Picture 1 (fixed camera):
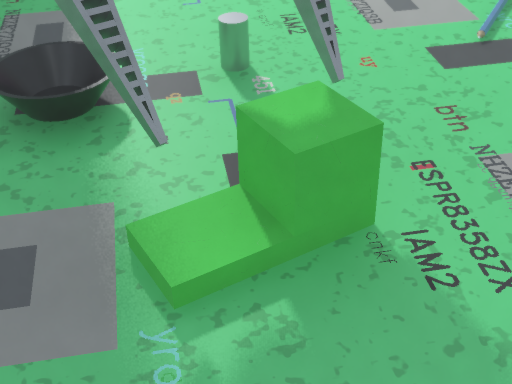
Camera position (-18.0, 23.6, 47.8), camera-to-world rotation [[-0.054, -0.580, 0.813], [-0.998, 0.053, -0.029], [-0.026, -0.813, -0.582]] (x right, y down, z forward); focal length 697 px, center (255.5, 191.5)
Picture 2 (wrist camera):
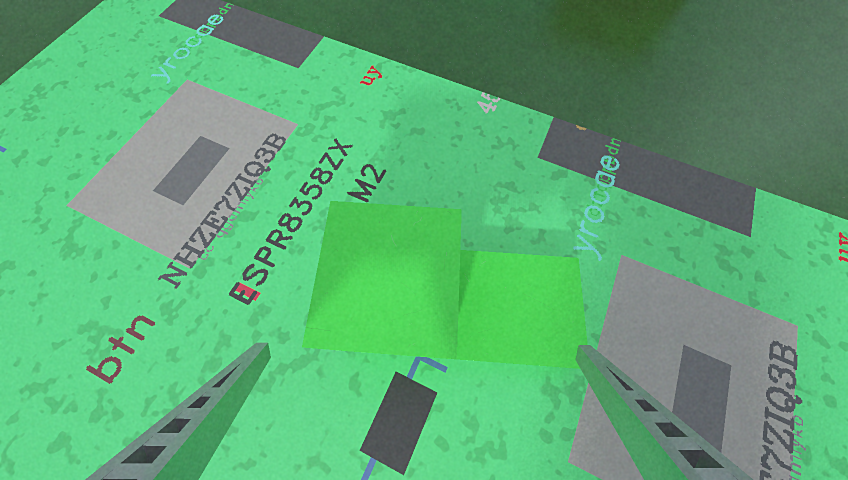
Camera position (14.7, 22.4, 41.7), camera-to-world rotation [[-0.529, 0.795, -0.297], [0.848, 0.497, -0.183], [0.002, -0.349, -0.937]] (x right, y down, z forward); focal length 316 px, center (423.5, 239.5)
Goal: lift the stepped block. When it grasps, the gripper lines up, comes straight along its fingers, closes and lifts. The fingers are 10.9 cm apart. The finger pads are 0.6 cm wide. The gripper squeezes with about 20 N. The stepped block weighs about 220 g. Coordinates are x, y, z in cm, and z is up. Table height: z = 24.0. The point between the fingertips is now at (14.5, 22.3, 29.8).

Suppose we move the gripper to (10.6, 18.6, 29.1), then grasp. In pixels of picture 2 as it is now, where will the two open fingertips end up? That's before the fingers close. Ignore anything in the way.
(272, 221) and (524, 223)

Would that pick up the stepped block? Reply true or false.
true

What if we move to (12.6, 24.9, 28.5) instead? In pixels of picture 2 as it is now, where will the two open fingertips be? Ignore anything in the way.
(367, 345) and (642, 347)

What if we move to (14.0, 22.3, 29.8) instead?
(280, 335) and (582, 338)
